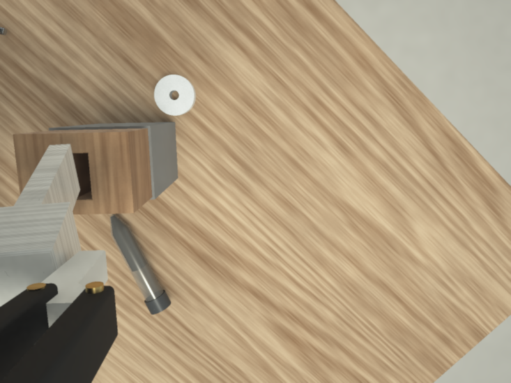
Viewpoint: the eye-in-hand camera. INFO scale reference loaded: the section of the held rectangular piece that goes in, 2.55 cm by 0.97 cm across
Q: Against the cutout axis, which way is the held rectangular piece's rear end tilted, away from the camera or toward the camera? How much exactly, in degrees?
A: 3° toward

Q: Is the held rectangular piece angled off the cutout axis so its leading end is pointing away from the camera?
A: Yes

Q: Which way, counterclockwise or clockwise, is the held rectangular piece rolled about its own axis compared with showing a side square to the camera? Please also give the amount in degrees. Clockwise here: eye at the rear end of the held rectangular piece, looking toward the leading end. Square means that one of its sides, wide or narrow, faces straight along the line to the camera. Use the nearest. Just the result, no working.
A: 31° counterclockwise

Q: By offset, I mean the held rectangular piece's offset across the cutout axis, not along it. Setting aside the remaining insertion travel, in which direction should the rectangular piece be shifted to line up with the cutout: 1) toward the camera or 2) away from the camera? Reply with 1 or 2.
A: 2

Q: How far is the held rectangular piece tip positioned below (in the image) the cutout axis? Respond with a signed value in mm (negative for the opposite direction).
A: -7.1

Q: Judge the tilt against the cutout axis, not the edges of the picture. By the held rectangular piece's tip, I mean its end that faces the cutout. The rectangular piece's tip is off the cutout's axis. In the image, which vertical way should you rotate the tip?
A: Down

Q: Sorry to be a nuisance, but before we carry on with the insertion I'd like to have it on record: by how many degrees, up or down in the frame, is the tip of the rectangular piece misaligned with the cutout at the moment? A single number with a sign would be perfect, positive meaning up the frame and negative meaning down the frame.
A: +21°

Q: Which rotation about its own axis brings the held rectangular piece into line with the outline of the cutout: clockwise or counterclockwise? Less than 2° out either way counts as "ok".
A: ok

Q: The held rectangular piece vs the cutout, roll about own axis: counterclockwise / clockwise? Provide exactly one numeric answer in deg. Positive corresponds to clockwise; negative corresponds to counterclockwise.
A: 0

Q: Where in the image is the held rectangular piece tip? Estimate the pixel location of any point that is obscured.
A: [65, 167]

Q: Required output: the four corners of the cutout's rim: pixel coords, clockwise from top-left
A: [68, 153], [87, 153], [91, 199], [72, 200]

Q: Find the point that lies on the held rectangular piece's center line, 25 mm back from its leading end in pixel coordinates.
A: [54, 191]

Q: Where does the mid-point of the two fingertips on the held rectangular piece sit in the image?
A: [25, 267]

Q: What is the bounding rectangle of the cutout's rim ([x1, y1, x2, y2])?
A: [68, 153, 91, 200]

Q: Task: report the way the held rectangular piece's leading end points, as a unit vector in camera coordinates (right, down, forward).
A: [-0.17, -0.48, 0.86]

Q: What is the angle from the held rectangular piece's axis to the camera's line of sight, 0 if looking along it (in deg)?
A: 29

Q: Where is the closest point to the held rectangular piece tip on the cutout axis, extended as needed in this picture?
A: [60, 184]

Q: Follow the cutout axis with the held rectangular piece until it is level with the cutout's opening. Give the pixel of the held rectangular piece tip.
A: [84, 161]

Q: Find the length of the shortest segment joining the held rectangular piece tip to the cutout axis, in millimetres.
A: 9.2
